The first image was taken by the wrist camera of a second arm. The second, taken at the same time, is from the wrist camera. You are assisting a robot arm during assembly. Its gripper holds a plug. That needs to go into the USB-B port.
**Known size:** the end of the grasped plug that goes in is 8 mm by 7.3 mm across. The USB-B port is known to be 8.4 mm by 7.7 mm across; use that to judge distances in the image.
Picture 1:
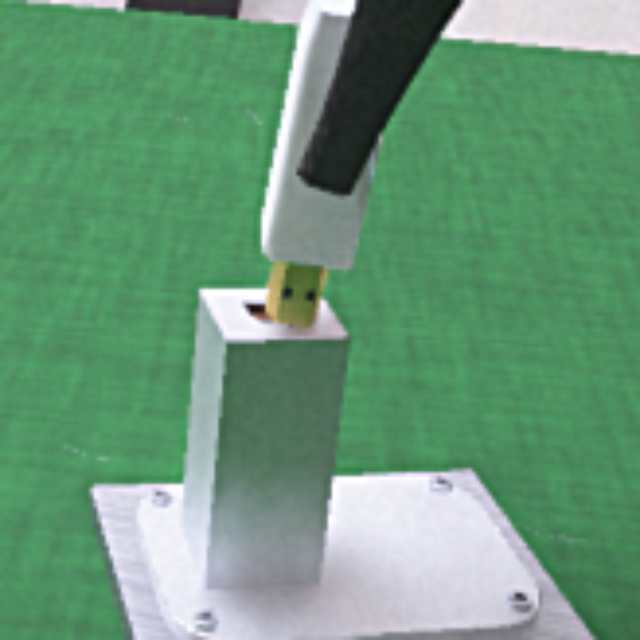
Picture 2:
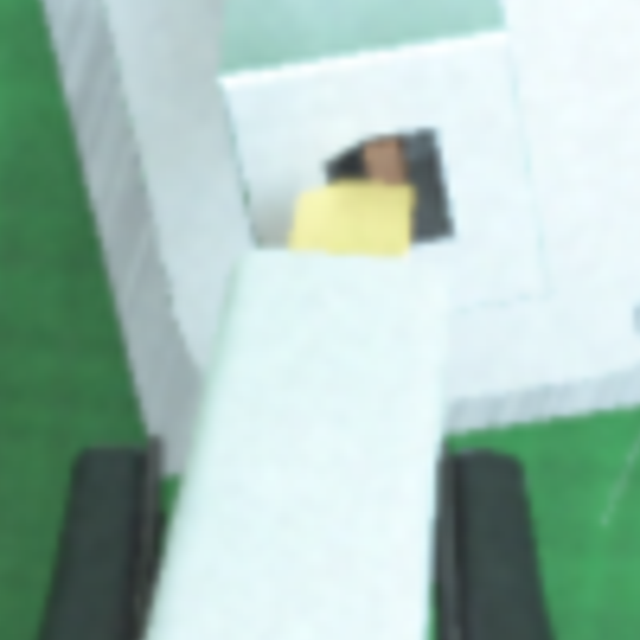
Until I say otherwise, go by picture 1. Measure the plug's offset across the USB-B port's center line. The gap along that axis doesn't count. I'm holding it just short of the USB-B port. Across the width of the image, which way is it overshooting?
To the right.

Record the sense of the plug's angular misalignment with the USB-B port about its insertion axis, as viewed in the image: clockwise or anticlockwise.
clockwise

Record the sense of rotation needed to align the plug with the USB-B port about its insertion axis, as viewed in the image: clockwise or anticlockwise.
anticlockwise

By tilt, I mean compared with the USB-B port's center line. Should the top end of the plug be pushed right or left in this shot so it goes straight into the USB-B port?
Left.

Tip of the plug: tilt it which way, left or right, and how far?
5° to the right

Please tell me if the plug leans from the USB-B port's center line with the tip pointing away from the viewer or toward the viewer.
away

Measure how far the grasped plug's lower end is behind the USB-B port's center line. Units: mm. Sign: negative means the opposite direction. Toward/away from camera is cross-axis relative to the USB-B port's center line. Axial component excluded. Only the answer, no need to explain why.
-1.9

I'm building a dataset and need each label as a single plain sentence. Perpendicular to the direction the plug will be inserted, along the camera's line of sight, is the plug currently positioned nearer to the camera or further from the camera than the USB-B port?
It is positioned nearer to the camera.
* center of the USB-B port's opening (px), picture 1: [273, 311]
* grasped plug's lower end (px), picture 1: [291, 314]
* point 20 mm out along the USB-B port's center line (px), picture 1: [285, 192]
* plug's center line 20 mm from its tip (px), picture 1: [315, 200]
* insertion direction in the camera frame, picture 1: [-0.07, 0.92, 0.39]
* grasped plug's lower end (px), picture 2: [354, 231]
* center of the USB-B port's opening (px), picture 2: [388, 192]
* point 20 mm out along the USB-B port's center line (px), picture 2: [397, 361]
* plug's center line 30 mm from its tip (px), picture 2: [307, 547]
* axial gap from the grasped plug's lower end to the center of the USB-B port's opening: 0.7 mm
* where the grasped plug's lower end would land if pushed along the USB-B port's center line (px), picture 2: [354, 226]
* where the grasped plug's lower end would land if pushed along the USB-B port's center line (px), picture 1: [290, 318]
